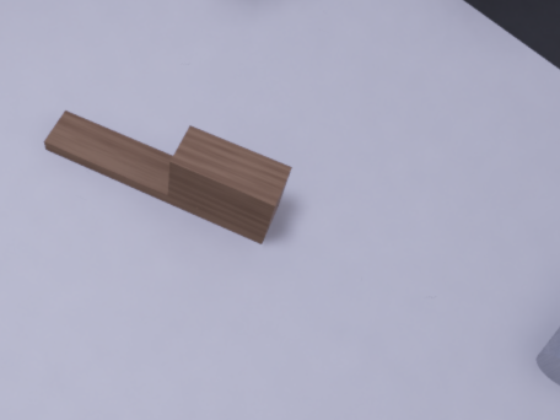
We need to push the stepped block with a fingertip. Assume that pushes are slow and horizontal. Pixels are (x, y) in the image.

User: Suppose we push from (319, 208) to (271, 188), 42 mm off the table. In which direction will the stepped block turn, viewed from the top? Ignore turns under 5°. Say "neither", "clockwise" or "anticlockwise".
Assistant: neither
